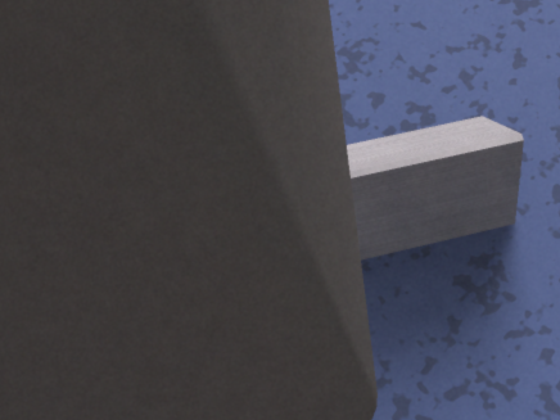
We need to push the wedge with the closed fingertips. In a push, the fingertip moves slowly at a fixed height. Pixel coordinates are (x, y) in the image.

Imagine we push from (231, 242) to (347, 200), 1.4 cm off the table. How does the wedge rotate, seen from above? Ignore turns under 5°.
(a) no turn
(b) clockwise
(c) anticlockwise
a
